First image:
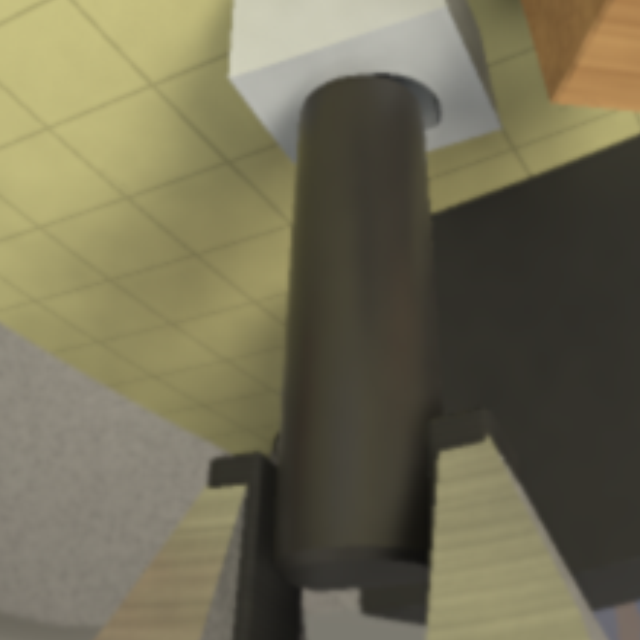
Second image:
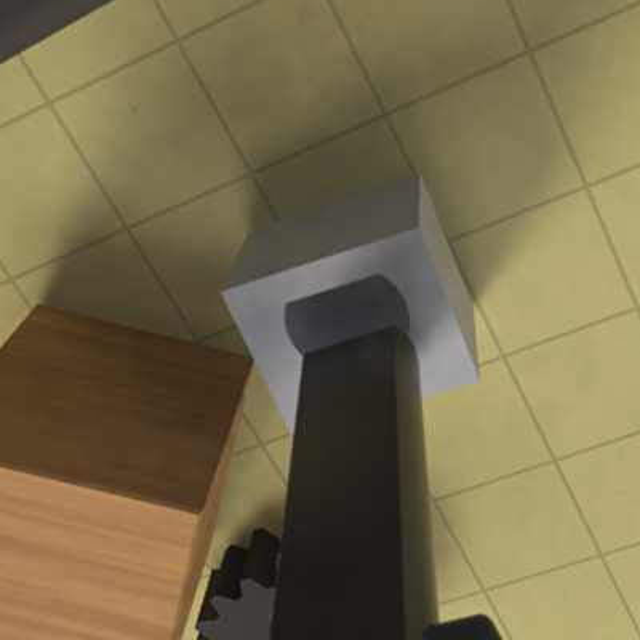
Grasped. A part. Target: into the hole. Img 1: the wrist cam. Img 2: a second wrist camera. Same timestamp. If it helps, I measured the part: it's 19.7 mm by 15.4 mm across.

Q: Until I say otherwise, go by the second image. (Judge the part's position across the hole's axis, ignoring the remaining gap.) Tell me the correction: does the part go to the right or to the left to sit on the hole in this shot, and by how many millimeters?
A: To the left, 3.4 millimeters
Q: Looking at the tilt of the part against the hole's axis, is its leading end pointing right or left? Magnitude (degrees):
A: left, 4°
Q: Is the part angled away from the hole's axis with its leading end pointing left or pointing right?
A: left
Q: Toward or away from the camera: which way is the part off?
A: Away from the camera
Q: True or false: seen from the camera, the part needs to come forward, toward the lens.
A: True
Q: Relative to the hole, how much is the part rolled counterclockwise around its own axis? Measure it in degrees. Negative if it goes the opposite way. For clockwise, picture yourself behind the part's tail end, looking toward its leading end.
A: 0
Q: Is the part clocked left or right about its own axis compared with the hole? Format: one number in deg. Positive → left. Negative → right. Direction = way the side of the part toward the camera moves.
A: 0
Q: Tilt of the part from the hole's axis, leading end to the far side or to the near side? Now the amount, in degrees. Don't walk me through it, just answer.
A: near side, 3°
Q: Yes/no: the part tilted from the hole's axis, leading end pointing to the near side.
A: yes
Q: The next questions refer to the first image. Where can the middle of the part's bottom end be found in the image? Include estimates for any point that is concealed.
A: [361, 114]
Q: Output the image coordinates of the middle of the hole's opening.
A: [376, 118]
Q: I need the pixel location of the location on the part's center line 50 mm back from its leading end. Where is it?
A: [361, 404]
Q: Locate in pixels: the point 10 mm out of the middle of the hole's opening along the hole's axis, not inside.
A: [381, 165]
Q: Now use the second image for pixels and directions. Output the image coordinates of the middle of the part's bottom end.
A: [360, 361]
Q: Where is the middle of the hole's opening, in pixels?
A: [346, 320]
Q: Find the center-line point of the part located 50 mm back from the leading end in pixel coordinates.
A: [355, 622]
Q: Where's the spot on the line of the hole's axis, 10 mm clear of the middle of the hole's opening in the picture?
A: [341, 352]
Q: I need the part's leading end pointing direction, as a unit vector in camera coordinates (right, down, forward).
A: [0.00, -0.42, 0.91]
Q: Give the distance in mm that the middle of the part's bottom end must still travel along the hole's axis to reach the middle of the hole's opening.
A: 3.8 mm
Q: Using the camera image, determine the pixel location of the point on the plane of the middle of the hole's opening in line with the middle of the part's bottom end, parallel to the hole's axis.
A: [362, 348]
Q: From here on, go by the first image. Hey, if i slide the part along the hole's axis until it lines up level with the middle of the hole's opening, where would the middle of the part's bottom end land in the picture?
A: [360, 96]
